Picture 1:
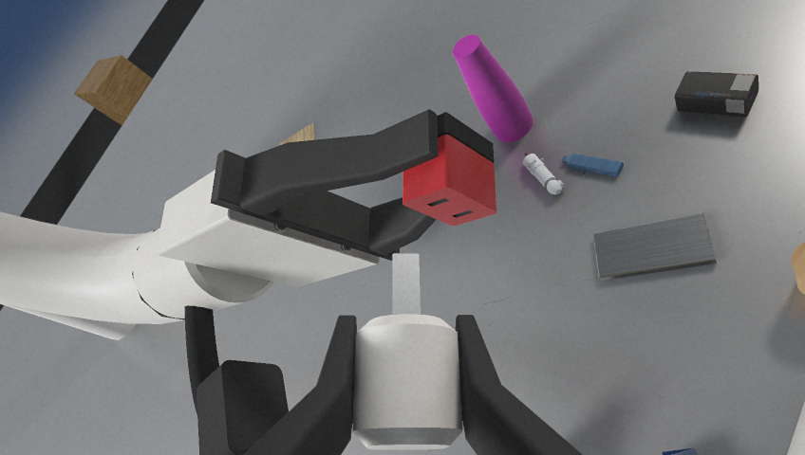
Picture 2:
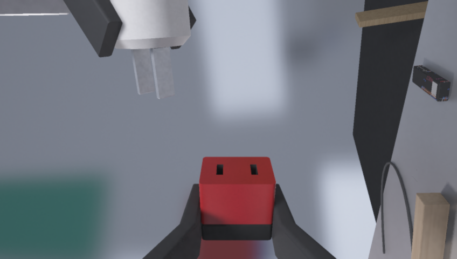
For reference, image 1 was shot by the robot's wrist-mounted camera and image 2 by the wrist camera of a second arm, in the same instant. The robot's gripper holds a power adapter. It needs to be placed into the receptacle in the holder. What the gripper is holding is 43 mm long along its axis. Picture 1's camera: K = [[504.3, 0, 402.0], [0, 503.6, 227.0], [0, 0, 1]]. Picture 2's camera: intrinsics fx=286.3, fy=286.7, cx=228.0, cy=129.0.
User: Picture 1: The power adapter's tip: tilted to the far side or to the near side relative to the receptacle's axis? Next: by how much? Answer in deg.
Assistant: 5° to the far side
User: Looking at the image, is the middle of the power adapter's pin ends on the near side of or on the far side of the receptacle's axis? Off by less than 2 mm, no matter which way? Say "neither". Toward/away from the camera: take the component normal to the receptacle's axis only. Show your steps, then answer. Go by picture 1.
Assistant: Picture 1: tip at (405, 263), receptacle at (450, 208)
Picture 2: tip at (156, 95), receptacle at (236, 169)
Let g be the gap along the axis, d the offset away from picture 1's camera, and s the offset to the right in picture 1
s ≈ -12.9 mm
In picture 1 it looks 13.7 mm out along the axis: 0.92 g + 0.39 d + 0.02 s = 13.7
In picture 2 it looks -29.3 mm across the axis (right is positive): 0.79 d + 0.61 s = -29.3
Solving: g = 26.7 mm, d = -27.1 mm
Final answer: Near side
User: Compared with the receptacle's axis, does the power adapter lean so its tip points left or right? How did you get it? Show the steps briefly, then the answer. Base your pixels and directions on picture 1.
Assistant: Tip at (405, 263)
30 mm back along its center line: (406, 386)
If it were straight, that would be at (403, 387)
The difference has a component of 3.5 px right
At about 4.36 px/mm, that's 3.5 / 4.36 = 0.8 mm
Its tail end leans asin(0.8 / 30) = 2° that way, so its tip points left
Final answer: Left
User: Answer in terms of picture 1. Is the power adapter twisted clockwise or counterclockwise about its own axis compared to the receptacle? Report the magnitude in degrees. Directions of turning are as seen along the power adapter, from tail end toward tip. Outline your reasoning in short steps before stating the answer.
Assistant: Across its tip, its midline runs from (392, 263) to (417, 263)
Matched to the receptacle, that would run from (396, 266) to (414, 260)
So it's rolled about 44° clockwise
Final answer: 44° clockwise
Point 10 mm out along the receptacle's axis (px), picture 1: (451, 237)
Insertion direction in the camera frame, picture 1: [0.01, -0.94, 0.35]
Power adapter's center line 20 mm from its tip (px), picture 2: (147, 36)
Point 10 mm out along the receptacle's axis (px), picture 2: (237, 145)
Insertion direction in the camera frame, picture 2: [0.00, 0.91, 0.41]
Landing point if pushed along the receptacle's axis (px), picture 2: (163, 159)
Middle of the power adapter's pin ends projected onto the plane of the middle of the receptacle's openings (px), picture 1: (406, 170)
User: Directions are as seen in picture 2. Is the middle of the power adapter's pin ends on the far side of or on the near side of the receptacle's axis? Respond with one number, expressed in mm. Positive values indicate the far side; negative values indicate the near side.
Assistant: 10.9
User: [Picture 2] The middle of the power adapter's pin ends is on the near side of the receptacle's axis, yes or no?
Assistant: No
